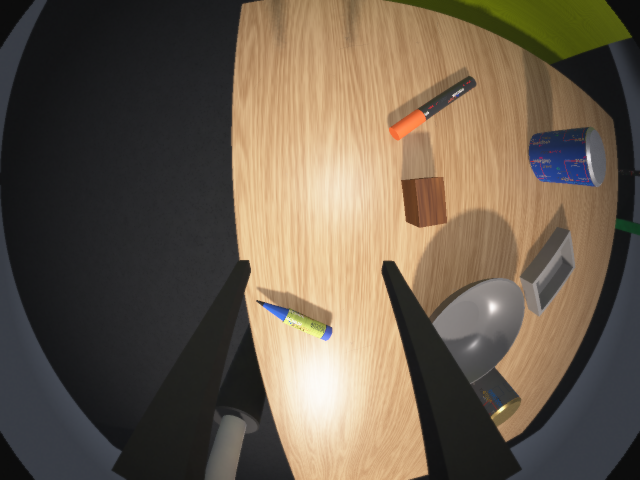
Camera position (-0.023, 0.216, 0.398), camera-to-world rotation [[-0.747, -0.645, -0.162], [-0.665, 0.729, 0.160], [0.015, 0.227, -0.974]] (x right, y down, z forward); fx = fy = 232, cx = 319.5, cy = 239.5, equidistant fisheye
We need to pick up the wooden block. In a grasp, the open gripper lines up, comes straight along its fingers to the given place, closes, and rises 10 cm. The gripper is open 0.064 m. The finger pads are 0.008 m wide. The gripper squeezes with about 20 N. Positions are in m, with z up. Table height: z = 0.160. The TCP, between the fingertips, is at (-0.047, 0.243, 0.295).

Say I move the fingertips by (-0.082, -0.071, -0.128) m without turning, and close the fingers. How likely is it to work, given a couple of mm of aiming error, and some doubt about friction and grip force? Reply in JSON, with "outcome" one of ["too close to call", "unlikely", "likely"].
{"outcome": "unlikely"}
